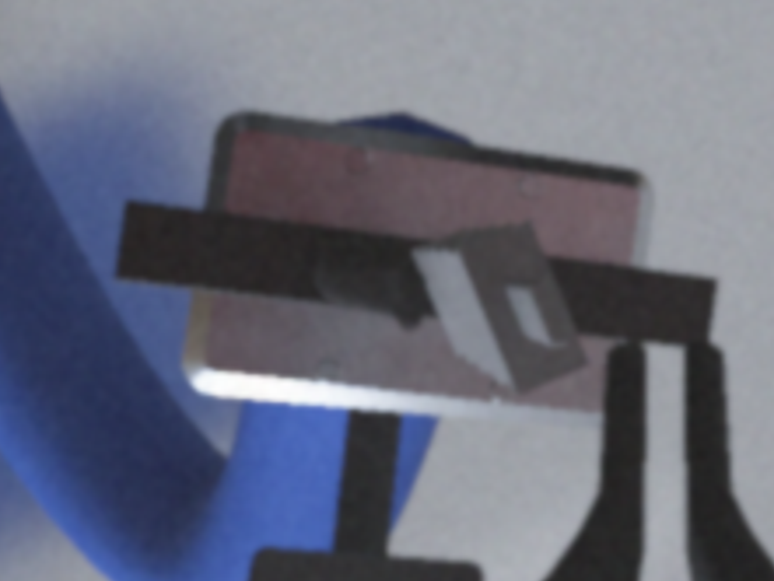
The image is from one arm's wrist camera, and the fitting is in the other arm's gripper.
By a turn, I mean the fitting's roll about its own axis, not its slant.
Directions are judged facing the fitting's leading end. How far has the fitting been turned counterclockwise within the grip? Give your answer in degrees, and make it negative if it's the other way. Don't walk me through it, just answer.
30
